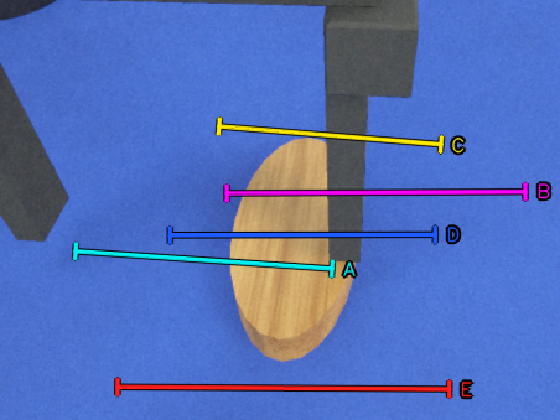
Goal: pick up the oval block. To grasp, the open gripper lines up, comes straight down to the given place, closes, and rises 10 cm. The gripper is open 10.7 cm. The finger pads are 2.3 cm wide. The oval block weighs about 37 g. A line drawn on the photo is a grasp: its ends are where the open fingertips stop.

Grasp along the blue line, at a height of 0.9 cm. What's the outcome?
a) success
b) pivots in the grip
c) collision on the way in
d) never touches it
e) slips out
a
